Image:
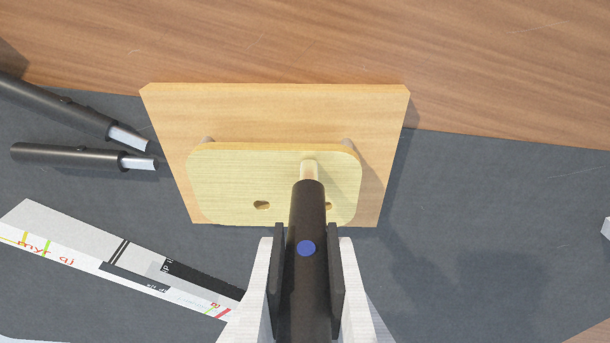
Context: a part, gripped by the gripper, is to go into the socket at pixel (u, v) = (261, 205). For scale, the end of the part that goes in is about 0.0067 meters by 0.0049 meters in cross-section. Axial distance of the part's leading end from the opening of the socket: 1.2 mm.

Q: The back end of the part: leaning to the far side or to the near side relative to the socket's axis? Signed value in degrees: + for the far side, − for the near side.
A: 0
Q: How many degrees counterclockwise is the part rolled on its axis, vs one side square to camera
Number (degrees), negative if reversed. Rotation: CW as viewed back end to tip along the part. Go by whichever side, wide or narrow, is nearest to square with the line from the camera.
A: 1
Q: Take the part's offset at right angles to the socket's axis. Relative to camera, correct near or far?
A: Far
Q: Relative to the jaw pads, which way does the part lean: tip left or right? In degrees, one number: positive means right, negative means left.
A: 2
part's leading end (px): [309, 164]
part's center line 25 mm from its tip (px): [307, 210]
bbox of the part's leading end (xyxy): [300, 159, 317, 169]
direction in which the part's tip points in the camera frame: [0.03, -0.62, 0.79]
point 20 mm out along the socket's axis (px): [253, 241]
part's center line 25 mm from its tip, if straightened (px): [307, 210]
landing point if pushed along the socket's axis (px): [309, 162]
